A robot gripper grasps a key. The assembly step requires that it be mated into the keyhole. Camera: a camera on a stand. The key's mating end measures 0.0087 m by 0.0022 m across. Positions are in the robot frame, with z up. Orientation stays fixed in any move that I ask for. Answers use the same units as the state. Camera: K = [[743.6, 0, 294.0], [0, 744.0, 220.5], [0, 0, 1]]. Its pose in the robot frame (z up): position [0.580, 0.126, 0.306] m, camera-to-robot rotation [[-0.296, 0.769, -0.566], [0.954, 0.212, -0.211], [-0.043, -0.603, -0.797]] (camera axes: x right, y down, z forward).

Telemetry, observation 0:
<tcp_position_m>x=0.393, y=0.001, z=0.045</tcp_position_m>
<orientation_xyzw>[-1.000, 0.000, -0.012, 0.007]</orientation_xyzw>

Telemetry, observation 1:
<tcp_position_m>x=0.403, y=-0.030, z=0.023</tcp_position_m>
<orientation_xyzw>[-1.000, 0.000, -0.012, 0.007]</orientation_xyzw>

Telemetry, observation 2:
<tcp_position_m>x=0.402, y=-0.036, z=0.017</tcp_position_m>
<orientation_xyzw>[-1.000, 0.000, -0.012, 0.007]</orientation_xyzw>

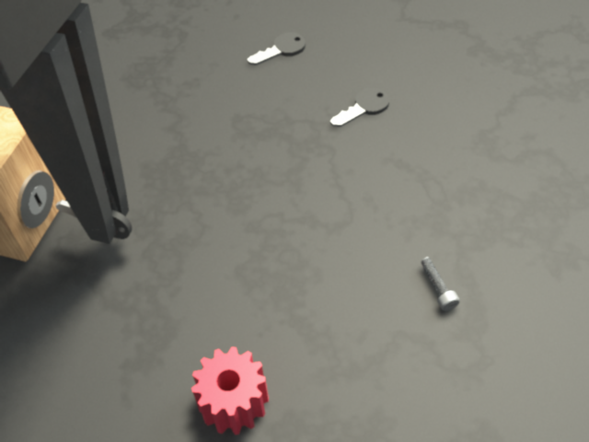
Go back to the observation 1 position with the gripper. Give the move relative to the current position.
x=0.001, y=0.006, z=0.006
